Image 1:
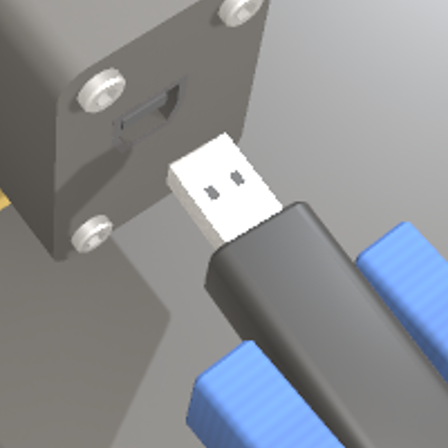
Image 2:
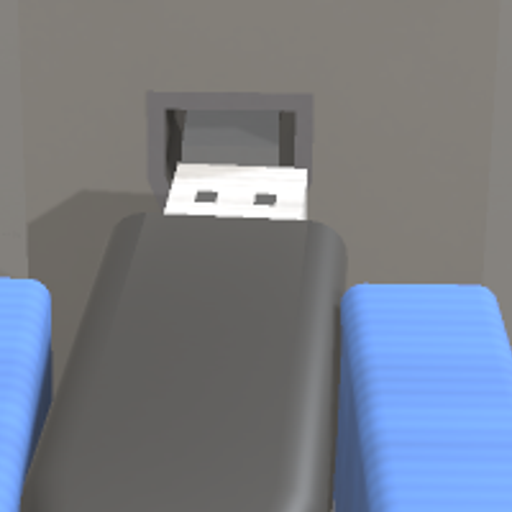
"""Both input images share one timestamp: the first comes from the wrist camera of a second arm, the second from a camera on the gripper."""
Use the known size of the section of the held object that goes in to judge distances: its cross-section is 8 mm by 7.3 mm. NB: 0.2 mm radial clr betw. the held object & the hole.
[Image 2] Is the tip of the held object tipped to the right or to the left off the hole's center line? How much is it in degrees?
right, 3 degrees
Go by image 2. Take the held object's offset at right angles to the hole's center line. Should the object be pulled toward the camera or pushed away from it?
pulled
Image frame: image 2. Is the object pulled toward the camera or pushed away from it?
pushed
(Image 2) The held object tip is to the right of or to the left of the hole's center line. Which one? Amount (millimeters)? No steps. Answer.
right, 1.0 mm
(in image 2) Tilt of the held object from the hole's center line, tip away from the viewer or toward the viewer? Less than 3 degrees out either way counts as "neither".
neither
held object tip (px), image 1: (193, 162)
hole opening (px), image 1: (149, 117)
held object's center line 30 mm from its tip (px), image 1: (348, 369)
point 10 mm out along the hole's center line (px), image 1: (200, 179)
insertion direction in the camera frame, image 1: [-0.59, -0.68, 0.43]
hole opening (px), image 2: (229, 166)
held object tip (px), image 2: (241, 219)
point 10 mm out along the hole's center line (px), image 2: (225, 223)
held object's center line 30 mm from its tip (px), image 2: (197, 443)
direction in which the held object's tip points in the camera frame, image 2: [0.10, -0.45, 0.89]
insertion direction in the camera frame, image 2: [0.05, -0.45, 0.89]
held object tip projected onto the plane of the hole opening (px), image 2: (244, 176)
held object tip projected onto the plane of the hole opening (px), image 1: (155, 115)
